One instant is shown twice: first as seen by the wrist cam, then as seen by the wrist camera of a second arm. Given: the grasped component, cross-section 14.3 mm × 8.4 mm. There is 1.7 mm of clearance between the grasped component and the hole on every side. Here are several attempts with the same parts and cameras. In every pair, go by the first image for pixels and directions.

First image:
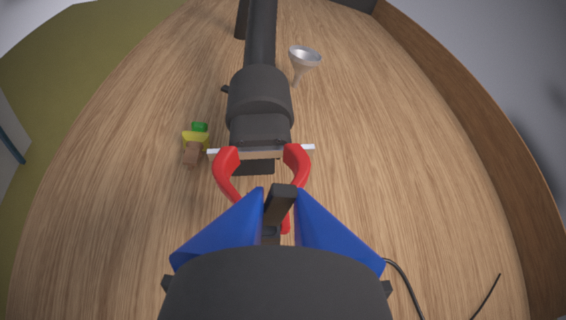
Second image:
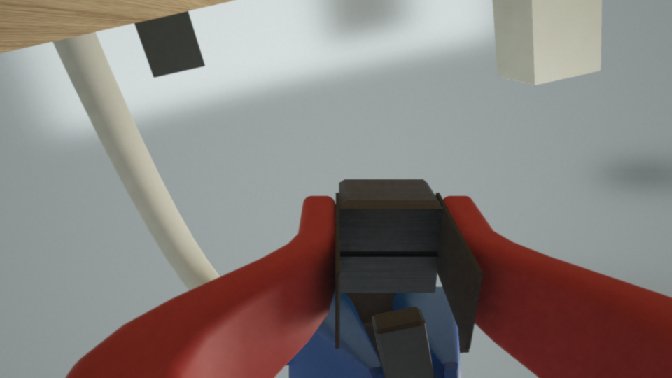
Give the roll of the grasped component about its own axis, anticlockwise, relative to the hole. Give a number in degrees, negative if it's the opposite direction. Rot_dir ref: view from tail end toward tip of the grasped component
-2
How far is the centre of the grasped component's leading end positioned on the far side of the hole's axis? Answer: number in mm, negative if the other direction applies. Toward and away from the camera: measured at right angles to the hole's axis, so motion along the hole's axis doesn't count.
-0.7
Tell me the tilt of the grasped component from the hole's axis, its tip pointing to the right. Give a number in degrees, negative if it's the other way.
-12
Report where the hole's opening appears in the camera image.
[263, 227]
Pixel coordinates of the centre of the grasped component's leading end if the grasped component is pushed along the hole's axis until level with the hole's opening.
[269, 228]

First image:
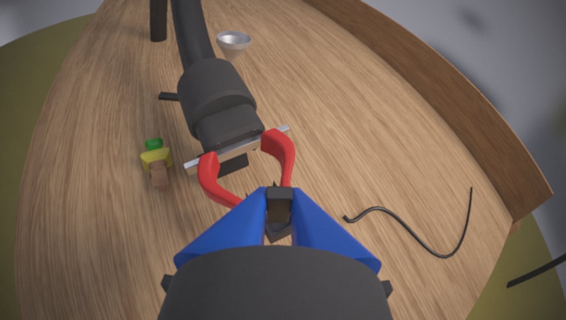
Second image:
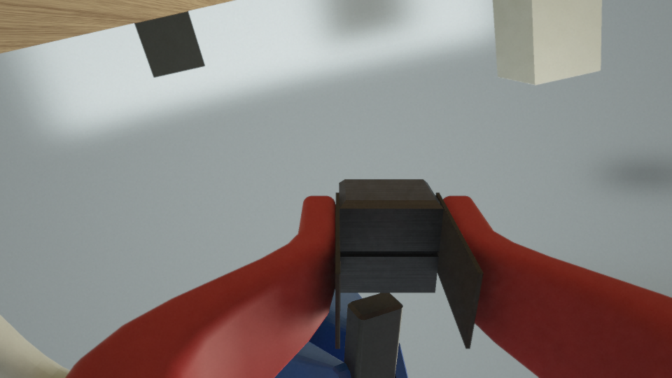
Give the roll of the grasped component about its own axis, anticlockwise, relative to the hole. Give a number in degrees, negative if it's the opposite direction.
-28
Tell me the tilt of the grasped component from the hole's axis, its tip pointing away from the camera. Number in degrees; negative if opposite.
1
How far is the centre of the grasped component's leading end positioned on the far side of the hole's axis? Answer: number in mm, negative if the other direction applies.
-1.1
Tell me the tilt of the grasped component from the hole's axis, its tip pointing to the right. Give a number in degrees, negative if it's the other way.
2
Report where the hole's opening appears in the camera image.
[279, 220]
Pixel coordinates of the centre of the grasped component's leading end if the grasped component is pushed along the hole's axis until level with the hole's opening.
[277, 221]

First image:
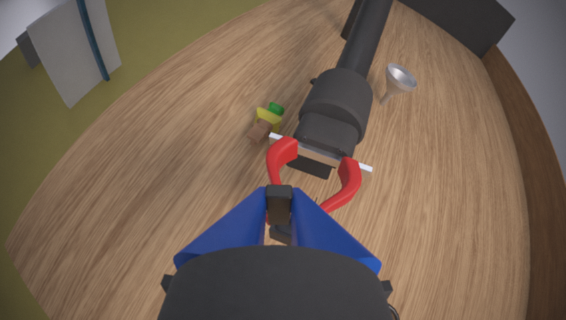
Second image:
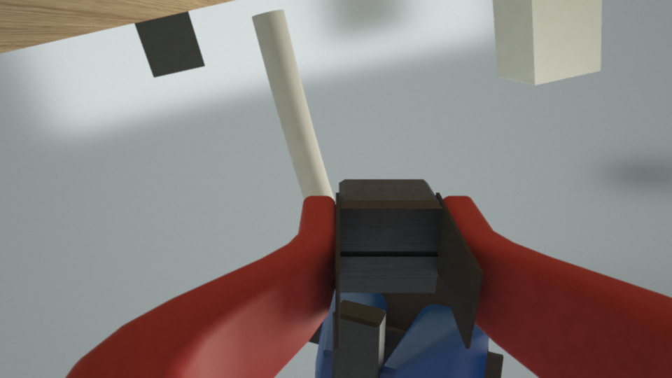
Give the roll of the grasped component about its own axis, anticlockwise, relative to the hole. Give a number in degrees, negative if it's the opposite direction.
22
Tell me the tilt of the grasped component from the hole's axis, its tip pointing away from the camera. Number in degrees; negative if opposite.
0
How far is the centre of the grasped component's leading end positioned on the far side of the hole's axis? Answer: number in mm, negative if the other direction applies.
-1.2
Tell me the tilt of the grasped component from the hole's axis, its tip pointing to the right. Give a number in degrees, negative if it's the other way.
0
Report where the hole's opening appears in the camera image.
[287, 225]
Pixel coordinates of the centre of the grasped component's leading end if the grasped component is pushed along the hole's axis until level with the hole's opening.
[278, 226]
